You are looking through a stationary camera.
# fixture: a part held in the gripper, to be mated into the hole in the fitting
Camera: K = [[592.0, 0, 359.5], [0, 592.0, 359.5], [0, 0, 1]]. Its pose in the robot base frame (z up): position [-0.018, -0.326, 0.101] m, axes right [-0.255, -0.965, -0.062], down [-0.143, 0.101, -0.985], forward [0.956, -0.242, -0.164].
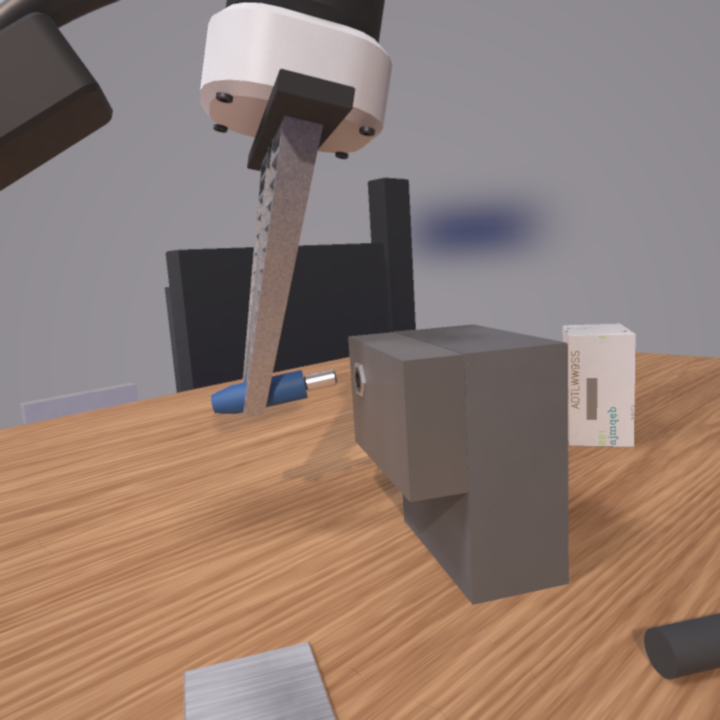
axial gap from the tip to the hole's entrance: 7.1 mm
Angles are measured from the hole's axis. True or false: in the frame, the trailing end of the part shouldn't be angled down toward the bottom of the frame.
True
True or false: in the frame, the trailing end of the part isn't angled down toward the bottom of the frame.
False
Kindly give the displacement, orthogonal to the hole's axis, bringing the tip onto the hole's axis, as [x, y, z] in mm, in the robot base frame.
[-1.5, 0.0, -1.6]
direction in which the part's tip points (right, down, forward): [0.97, -0.22, 0.08]
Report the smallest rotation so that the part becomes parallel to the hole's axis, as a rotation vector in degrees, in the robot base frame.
[8, 0, 8]
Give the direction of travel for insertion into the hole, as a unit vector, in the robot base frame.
[0.00, -1.00, 0.00]
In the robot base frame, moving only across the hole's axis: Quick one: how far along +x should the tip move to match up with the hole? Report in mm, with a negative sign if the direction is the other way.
-1.5
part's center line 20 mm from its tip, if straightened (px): (277, 383)
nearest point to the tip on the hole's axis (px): (337, 382)
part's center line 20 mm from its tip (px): (278, 389)
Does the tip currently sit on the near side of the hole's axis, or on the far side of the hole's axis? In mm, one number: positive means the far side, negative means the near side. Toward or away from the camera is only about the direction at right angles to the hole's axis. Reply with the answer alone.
1.2
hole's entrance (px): (357, 379)
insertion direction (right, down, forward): [0.96, -0.10, 0.24]
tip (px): (336, 376)
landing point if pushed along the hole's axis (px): (356, 374)
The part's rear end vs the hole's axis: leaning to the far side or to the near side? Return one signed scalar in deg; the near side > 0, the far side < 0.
-10
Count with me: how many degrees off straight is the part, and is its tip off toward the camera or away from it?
10 degrees, toward the camera.
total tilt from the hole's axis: 12 degrees
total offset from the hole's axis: 2.2 mm
